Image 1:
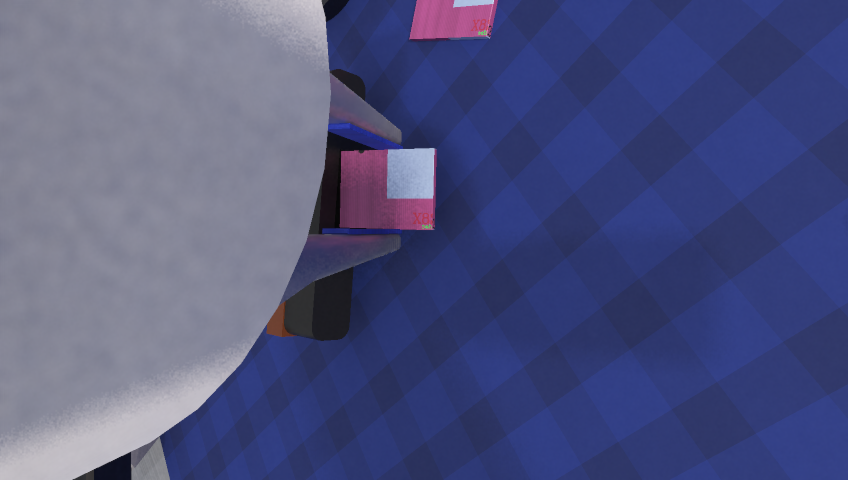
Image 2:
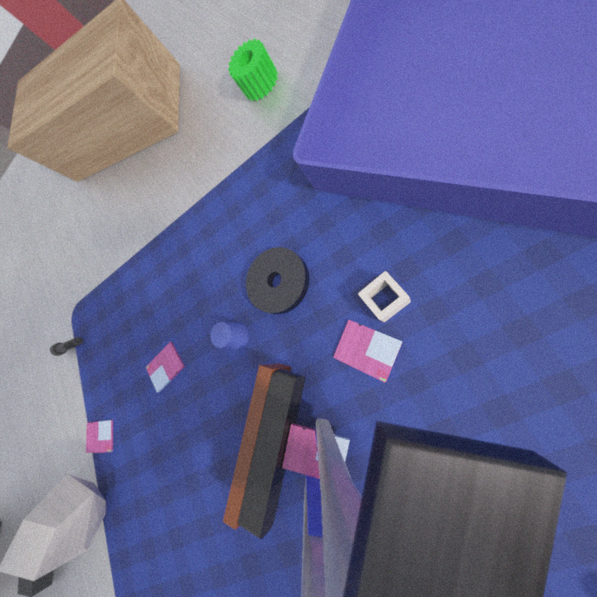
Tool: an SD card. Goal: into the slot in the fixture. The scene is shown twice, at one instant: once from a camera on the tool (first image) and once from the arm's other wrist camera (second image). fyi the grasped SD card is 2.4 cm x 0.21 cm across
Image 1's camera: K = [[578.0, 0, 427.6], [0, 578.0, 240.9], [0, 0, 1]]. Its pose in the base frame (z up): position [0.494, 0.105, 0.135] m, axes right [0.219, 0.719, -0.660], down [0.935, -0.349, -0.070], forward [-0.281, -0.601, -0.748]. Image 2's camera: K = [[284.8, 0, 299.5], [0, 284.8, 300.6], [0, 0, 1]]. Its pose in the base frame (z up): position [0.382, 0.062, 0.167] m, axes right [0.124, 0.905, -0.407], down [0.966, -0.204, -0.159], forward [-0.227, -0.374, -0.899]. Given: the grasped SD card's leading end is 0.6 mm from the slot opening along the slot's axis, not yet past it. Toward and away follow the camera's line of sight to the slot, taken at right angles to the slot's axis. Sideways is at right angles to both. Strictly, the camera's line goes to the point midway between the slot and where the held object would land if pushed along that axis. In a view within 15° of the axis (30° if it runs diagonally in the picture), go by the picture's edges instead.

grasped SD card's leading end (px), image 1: (341, 189)
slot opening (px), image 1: (340, 189)
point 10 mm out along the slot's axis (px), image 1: (362, 188)
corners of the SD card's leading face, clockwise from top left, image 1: (340, 151), (344, 152), (342, 227), (339, 227)
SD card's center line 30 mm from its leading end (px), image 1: (428, 189)
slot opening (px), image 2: (285, 444)
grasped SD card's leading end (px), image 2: (286, 445)
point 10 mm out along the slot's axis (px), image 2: (302, 451)
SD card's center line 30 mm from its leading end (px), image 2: (341, 460)
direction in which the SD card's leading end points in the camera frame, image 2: [-0.97, -0.20, 0.14]
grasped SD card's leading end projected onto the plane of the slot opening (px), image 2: (285, 444)
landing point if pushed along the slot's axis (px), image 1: (340, 189)
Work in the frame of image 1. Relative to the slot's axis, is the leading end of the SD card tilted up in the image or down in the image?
up
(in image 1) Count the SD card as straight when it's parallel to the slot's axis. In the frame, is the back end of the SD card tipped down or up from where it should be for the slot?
down
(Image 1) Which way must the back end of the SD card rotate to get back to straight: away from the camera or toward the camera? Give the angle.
Toward the camera, 17.4°
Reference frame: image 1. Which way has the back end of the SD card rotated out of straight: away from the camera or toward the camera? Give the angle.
Away from the camera, 17.4°
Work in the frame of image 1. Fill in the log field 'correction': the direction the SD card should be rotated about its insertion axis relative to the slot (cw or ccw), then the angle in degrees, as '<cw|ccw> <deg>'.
cw 4.6
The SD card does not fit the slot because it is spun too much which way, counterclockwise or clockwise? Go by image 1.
counterclockwise
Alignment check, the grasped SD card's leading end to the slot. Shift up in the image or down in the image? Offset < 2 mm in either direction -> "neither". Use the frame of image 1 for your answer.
neither
